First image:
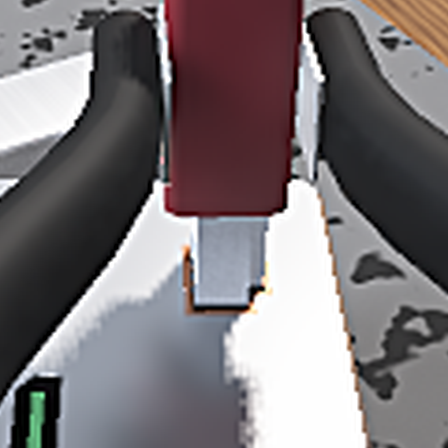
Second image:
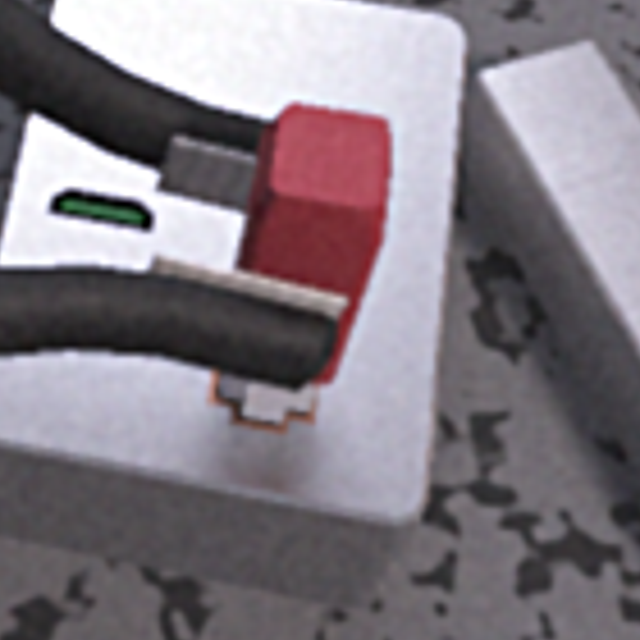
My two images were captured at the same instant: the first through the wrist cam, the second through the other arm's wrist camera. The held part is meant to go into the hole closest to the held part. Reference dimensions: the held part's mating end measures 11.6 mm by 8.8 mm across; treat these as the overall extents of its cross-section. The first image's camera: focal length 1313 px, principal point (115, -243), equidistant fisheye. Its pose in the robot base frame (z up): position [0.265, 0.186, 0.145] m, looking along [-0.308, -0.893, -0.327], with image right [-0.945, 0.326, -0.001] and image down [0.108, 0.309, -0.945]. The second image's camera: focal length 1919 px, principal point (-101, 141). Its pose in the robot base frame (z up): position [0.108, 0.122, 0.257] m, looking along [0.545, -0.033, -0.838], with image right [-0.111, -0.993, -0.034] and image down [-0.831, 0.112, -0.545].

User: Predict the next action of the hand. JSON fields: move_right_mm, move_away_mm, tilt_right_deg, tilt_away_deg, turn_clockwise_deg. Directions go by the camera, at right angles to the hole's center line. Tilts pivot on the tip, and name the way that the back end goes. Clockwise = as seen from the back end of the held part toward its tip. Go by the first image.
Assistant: {"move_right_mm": 0.1, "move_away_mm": -0.2, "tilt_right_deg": 0, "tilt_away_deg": 0, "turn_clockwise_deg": 0}
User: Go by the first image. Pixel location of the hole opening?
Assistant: (218, 279)
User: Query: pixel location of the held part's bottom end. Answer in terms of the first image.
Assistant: (218, 275)
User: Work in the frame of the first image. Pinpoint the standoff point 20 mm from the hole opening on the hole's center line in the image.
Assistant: (225, 154)
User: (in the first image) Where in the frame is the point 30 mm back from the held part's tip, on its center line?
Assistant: (228, 79)
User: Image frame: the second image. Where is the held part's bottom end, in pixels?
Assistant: (266, 381)
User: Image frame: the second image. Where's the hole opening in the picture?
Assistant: (264, 383)
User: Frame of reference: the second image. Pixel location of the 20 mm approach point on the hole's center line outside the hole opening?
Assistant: (285, 310)
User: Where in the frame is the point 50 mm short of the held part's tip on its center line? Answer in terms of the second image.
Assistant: (325, 175)
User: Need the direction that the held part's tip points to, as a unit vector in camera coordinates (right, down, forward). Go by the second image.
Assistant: [0.03, 0.55, 0.84]
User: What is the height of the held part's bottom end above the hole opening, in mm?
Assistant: 0.5 mm
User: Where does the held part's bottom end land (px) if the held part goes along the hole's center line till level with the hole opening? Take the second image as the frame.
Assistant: (265, 383)
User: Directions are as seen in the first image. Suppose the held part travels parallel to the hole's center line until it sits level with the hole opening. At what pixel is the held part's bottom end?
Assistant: (217, 278)
